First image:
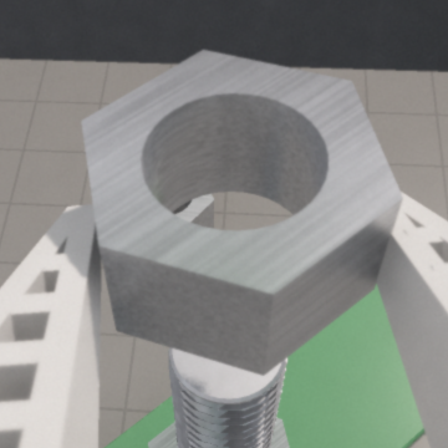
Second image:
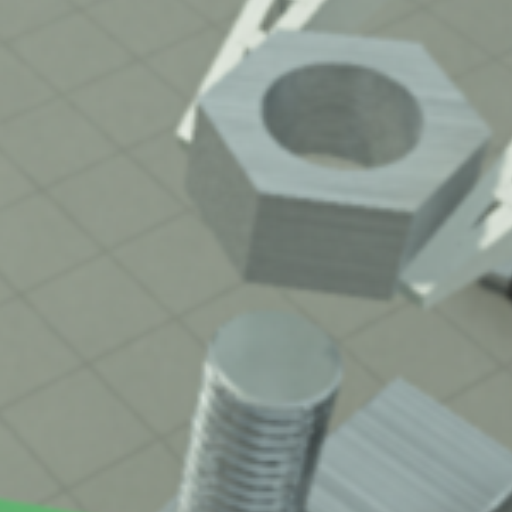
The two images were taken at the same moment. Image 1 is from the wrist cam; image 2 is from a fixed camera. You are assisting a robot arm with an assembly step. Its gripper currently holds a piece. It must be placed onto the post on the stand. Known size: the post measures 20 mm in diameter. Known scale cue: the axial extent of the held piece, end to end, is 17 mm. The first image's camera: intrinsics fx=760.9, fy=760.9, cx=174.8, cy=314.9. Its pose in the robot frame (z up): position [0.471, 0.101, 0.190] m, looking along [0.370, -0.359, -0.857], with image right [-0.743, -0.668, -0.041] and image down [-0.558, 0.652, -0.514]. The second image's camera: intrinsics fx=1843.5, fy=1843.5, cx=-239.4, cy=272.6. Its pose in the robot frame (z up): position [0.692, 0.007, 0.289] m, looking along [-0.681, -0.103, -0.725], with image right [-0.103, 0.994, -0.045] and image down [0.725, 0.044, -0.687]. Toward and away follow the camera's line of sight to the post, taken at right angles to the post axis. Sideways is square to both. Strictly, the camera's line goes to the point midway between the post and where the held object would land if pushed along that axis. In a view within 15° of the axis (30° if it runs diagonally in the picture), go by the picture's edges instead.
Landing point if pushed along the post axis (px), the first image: [227, 359]
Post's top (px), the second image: [276, 355]
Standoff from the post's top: 29.6 mm
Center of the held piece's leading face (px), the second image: [321, 206]
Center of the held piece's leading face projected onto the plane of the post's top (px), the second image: [286, 349]
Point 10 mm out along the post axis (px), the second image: [287, 310]
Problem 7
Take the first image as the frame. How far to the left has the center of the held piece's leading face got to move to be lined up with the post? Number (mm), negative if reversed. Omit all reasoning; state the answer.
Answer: 0.0
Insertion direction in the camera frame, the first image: [0.04, 0.51, 0.86]
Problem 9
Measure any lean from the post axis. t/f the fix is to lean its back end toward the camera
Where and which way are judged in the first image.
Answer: true
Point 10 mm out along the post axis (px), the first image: [228, 316]
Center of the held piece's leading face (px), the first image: [231, 251]
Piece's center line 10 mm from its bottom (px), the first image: [232, 200]
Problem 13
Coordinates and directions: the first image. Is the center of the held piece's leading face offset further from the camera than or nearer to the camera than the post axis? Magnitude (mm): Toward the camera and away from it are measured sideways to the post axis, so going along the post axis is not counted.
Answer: 2.0 mm nearer
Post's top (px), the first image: [227, 348]
